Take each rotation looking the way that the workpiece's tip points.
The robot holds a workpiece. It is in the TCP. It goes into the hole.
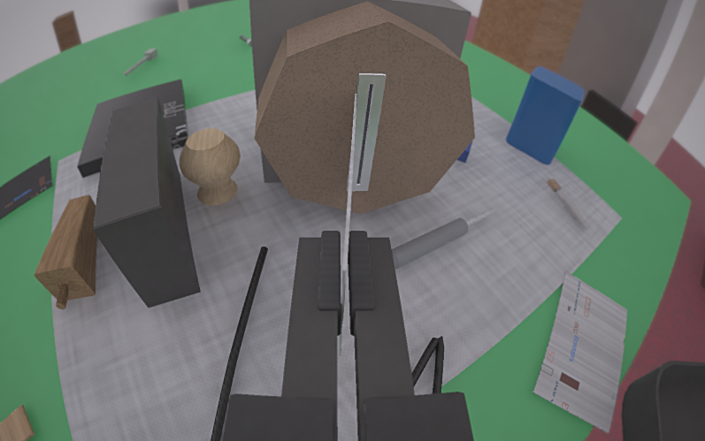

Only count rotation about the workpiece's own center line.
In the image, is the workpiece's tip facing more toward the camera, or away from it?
Away
